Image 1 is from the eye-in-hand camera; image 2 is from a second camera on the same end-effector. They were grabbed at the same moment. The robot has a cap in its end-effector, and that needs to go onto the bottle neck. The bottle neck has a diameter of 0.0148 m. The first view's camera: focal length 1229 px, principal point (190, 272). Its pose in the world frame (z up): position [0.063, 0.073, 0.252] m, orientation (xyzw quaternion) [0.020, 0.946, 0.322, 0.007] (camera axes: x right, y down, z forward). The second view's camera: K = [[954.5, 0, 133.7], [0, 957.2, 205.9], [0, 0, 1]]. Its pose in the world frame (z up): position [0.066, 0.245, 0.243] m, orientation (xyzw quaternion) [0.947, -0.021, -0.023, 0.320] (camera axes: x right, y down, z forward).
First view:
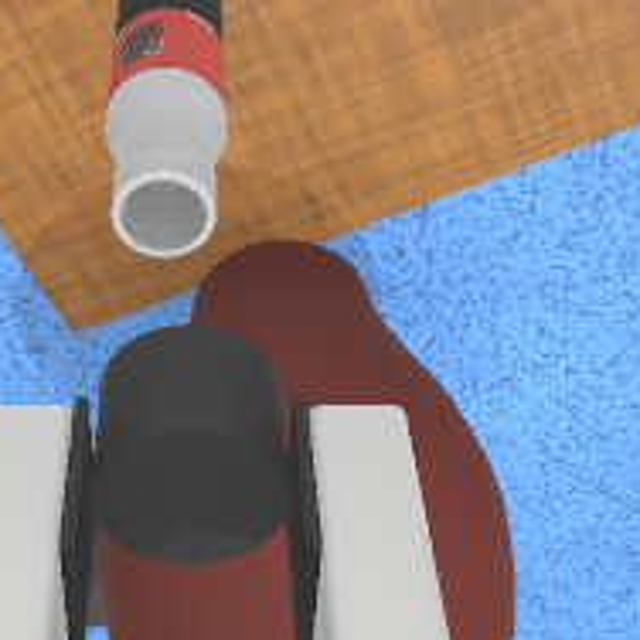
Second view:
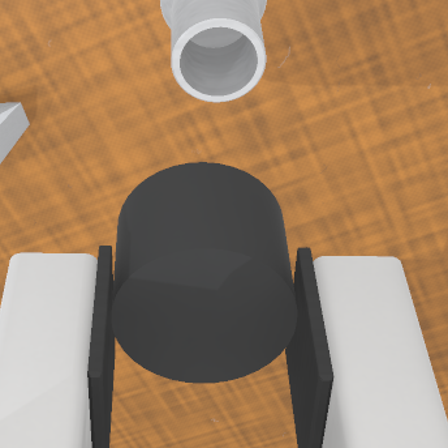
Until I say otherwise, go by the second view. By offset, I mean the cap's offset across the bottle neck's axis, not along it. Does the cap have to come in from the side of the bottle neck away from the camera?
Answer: Yes
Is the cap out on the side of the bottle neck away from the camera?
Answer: Yes
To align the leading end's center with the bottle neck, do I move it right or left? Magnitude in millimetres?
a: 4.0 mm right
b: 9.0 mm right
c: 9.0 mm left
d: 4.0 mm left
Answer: a
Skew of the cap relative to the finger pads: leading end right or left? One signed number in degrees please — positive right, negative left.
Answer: 0.0
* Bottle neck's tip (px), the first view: (163, 216)
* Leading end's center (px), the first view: (190, 392)
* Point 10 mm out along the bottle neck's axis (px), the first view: (162, 259)
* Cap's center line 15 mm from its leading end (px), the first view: (190, 490)
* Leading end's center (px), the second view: (200, 229)
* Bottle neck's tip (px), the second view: (218, 62)
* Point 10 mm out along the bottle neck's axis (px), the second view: (221, 95)
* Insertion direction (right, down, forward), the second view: [0.03, -0.61, 0.79]
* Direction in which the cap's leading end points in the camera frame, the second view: [0.03, -0.61, 0.79]
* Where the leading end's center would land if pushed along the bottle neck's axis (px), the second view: (194, 75)
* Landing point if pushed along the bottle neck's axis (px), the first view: (190, 202)
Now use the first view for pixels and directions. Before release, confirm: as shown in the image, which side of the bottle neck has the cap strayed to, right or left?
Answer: Right
